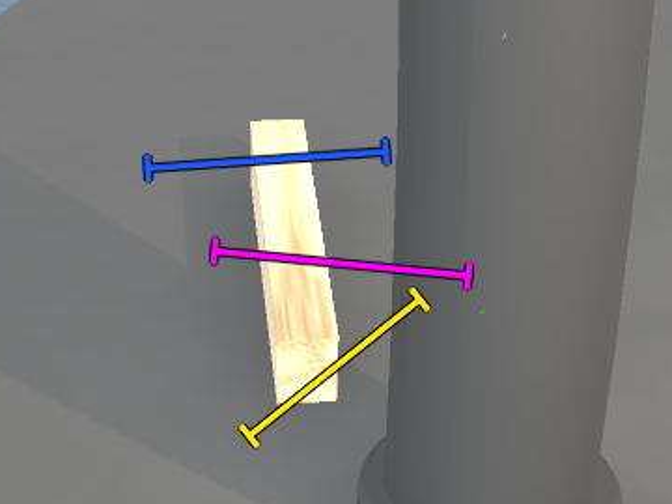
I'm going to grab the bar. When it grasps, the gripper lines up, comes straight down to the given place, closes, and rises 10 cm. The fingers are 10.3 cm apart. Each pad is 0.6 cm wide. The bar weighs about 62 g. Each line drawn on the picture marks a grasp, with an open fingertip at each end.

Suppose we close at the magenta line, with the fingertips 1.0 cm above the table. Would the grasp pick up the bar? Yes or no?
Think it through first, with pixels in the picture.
Open fingertips: [214, 251] and [468, 276]
Way in: clear.
The fingers overlap it by 2.2 cm from their tips.
Width at the pads: 2.2 cm
Once gripped, the pads press on it head-on.
Weight: about 62 g
Center of mass: [290, 252], 0.4 cm horizontally from the middle of where it's gripped
The pads can hold that.
Answer: Yes
